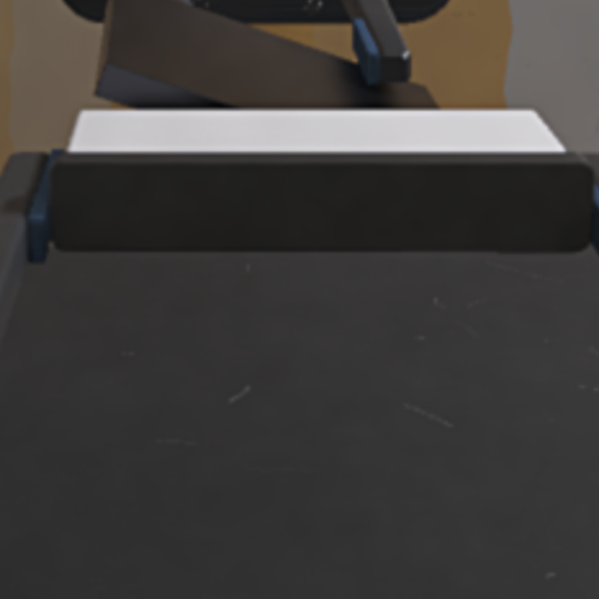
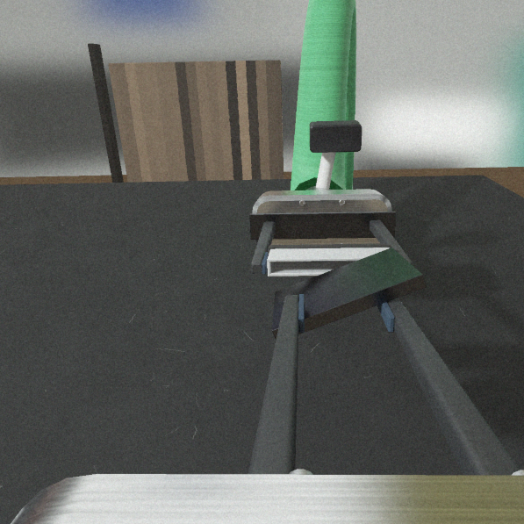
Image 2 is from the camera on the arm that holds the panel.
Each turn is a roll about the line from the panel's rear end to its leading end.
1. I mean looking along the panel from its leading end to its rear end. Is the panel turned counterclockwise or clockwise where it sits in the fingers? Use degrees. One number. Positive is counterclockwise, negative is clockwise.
-20
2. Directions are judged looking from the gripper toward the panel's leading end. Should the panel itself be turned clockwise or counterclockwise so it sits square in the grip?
Clockwise
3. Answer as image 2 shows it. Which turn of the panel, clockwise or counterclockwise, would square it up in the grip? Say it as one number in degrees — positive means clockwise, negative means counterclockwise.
20
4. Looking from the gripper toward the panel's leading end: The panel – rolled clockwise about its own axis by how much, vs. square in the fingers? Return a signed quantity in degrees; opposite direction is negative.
-20
